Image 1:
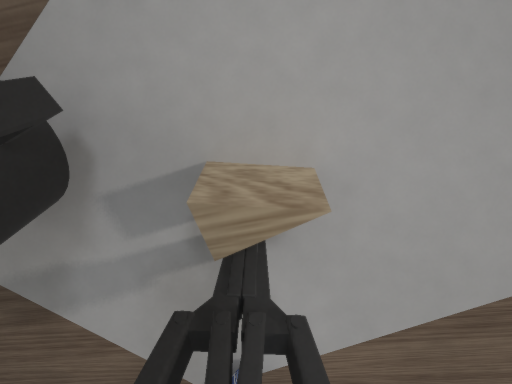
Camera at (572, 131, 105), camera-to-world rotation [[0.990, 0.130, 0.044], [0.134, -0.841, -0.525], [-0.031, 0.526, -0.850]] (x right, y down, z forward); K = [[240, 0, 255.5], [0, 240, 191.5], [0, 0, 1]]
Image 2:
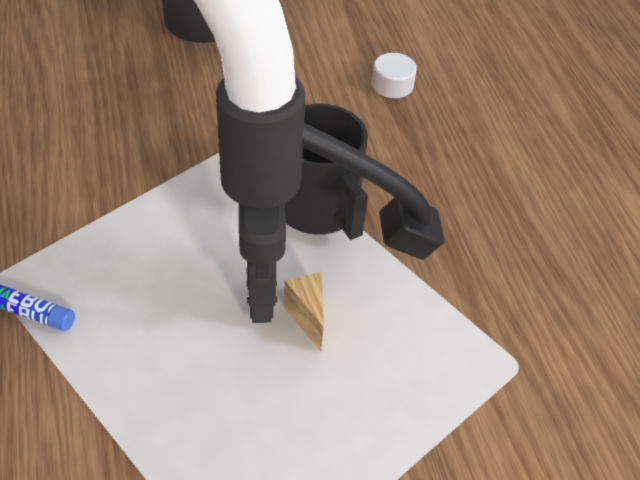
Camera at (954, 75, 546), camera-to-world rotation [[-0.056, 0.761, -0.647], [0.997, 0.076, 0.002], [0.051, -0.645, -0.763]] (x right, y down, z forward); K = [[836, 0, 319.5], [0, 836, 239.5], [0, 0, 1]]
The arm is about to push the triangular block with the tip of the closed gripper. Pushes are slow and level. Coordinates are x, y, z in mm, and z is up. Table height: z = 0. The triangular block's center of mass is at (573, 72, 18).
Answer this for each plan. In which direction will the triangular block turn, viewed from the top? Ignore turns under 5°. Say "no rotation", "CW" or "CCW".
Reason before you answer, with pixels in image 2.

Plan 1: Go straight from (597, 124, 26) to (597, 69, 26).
Center of mass: (308, 305)
Path: (375, 330) to (302, 324)
Looking along the push, its line passes 24 mm left of the center of mass.
Pushing on the left turns it clockwise.
Answer: CW
